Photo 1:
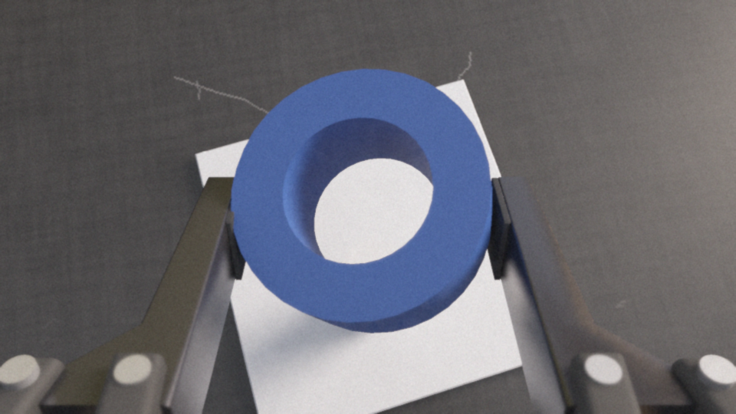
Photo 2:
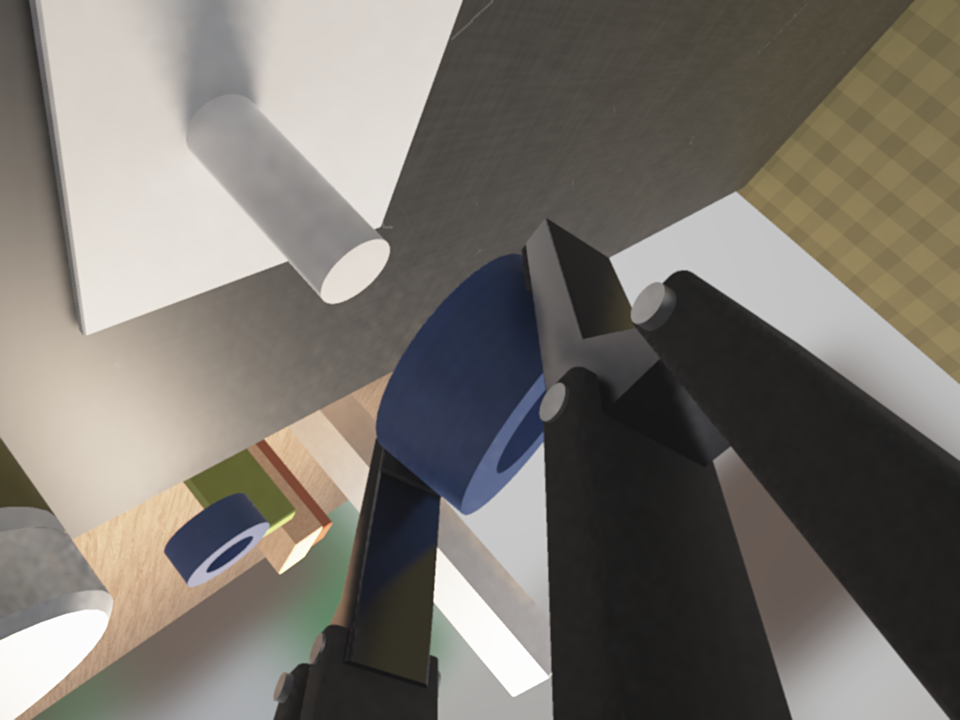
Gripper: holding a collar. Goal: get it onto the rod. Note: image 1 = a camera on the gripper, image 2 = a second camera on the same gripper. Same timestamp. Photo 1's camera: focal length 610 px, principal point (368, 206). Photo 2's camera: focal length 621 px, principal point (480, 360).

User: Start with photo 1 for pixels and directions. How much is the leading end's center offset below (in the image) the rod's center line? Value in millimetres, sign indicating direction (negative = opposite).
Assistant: -7.1
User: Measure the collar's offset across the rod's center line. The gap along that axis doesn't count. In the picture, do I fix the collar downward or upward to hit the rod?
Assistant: Fix it downward in the picture.
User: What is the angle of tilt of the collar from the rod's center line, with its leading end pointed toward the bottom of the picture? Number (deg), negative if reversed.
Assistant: 0
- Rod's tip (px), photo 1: (374, 274)
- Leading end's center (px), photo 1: (377, 219)
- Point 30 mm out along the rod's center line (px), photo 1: (376, 247)
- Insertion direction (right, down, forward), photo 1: [0.00, 0.29, 0.96]
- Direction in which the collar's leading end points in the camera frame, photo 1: [0.19, 0.28, 0.94]
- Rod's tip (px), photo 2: (356, 272)
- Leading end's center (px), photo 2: (458, 354)
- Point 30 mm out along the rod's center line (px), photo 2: (455, 378)
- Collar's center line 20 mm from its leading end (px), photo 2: (536, 413)
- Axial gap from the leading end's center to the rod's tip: 25.3 mm
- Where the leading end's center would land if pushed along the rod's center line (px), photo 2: (377, 269)
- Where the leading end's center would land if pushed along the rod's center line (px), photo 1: (375, 246)
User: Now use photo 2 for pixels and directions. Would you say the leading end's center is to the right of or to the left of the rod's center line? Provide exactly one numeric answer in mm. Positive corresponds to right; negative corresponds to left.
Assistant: 3.7
